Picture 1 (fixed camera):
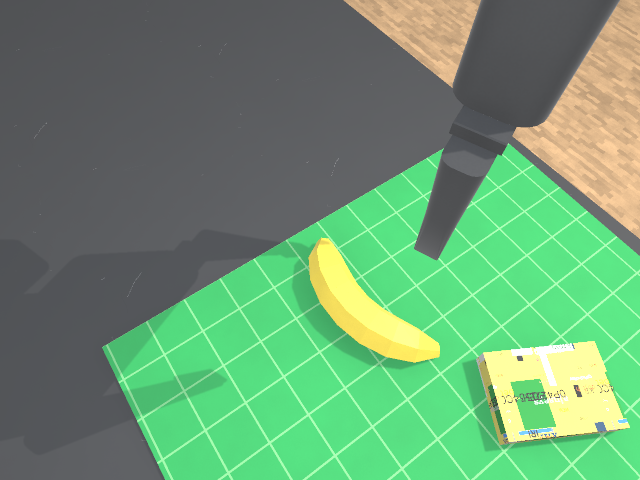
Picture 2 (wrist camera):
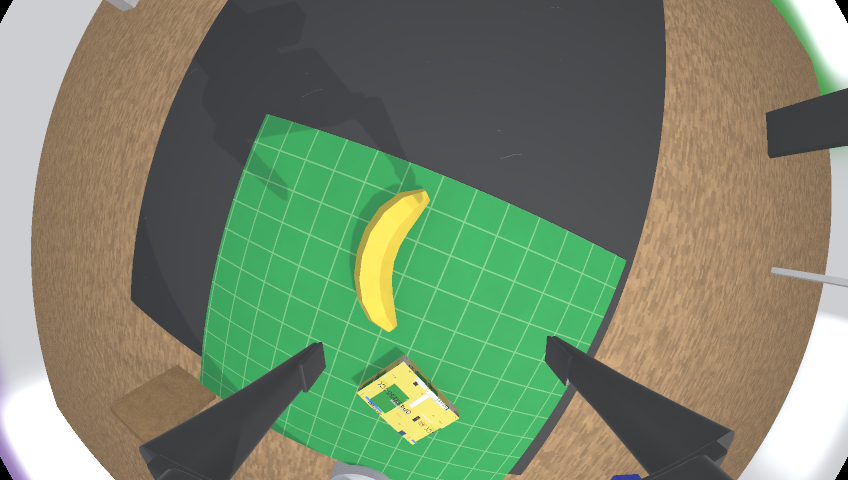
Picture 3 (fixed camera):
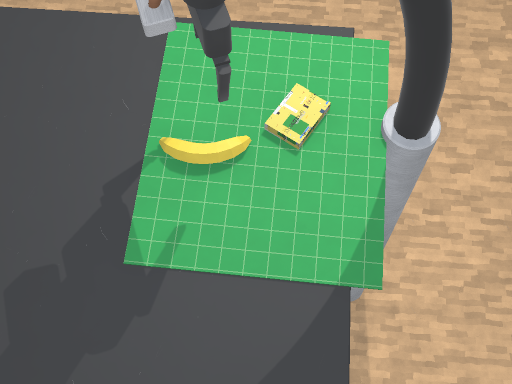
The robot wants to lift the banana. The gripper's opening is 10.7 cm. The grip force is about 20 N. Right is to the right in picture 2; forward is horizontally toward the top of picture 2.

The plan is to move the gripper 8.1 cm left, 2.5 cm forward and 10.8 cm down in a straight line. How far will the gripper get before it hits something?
All the way
